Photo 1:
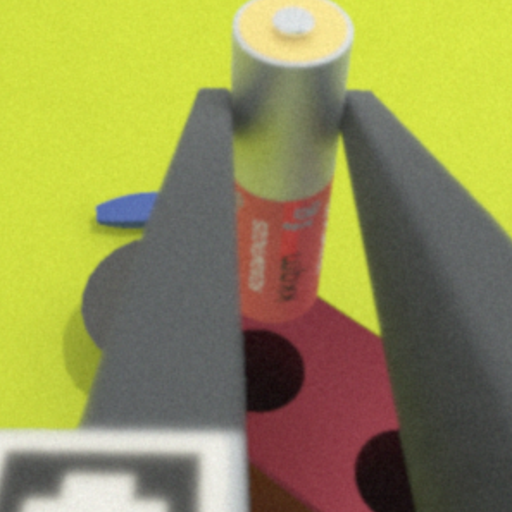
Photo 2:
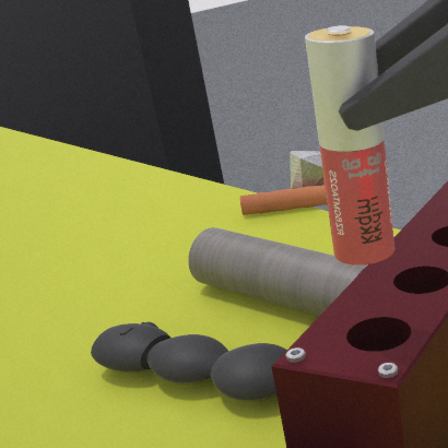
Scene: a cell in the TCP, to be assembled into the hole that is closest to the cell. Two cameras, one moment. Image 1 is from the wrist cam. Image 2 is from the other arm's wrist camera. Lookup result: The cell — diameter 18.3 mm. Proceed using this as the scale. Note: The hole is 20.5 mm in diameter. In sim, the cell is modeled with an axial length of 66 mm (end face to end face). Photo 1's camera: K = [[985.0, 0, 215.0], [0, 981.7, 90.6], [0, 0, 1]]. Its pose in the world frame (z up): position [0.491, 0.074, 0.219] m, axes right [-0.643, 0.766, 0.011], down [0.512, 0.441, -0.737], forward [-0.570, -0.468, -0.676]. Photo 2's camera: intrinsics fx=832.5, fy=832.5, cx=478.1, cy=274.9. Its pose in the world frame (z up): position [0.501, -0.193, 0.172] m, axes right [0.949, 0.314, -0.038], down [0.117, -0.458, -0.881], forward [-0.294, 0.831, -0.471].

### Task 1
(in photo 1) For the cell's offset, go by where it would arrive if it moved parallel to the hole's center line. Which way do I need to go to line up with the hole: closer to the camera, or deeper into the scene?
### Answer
Closer to the camera.
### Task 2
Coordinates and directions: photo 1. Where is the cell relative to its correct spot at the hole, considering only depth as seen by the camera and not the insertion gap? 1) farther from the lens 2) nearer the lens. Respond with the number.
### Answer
1
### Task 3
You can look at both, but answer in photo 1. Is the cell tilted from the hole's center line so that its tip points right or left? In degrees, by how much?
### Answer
0.0°
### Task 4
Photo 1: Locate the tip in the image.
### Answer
(271,284)
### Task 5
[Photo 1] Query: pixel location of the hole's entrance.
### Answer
(257,369)
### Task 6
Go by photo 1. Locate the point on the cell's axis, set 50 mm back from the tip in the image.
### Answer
(287,98)
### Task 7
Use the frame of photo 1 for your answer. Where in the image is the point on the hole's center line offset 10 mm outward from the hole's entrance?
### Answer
(259,343)
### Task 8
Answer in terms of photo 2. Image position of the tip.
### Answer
(364,252)
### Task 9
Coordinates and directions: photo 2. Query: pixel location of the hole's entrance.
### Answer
(379,333)
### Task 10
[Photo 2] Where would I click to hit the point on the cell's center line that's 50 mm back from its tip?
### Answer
(345,88)
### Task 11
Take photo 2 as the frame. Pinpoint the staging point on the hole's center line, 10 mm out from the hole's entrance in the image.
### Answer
(375,306)
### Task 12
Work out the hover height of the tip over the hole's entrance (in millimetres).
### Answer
28.5 mm
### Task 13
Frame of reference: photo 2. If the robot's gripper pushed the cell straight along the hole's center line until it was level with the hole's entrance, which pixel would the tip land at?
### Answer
(373,332)
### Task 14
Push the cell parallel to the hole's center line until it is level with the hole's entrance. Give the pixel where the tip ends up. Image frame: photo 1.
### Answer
(265,364)
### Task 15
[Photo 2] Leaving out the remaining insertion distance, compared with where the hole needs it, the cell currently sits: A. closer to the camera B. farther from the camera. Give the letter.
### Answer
B
